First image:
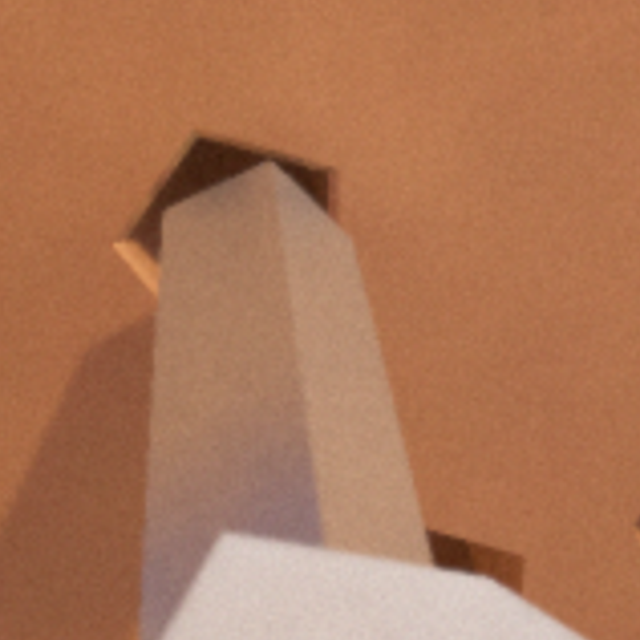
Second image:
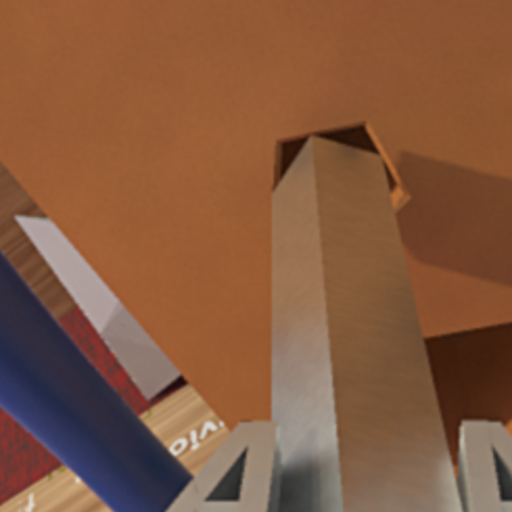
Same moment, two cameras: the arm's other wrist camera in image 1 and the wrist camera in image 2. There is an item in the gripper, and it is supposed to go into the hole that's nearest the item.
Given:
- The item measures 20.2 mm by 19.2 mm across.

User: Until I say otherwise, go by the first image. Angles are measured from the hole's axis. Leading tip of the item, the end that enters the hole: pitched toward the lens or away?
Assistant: Toward the lens
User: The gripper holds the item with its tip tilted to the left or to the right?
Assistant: The tip is tilted to the left.
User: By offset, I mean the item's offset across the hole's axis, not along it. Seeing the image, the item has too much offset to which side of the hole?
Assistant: The right
